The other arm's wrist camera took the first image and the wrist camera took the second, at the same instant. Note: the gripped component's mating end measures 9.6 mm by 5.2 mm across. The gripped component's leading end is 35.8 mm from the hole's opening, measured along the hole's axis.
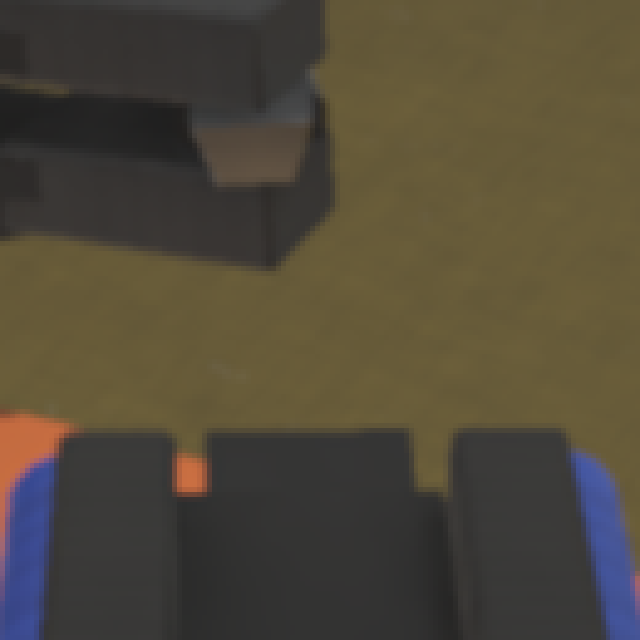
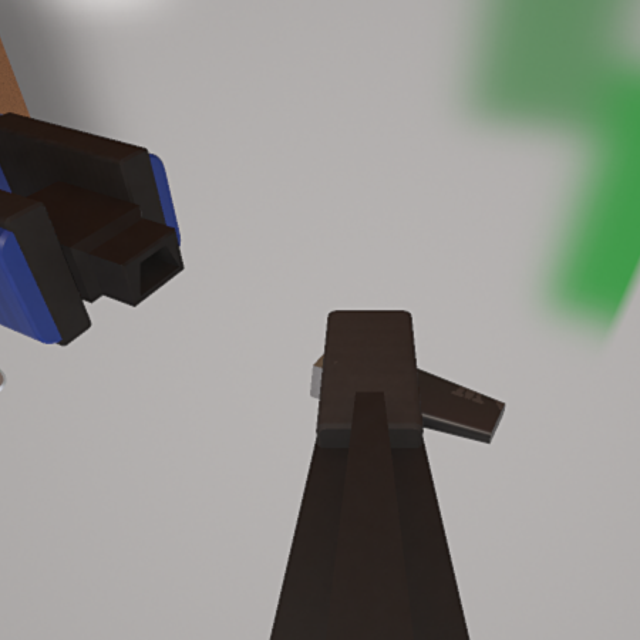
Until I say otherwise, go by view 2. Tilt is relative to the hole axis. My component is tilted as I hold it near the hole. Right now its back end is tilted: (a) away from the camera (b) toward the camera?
b
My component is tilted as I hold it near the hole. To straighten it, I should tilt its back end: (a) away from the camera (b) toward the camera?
a
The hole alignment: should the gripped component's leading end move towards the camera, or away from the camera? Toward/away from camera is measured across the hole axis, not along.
Towards
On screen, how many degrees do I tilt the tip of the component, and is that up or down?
2.2°, up
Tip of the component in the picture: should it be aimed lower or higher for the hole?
higher
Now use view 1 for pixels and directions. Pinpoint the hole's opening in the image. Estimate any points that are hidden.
x=306, y=482
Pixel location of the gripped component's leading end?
x=254, y=154
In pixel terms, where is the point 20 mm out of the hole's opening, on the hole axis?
x=298, y=328
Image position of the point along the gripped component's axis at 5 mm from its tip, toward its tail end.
x=252, y=129
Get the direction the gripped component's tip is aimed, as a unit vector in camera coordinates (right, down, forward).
[0.01, 0.52, -0.86]
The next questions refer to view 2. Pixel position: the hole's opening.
x=157, y=267
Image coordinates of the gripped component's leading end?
x=323, y=366
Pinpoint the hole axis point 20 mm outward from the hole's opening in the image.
x=249, y=299
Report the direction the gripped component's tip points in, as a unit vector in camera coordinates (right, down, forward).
[-0.89, -0.27, 0.36]
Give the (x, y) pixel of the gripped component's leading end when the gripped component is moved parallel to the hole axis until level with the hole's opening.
x=153, y=304
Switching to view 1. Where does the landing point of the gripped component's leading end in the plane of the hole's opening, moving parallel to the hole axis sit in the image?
x=261, y=404
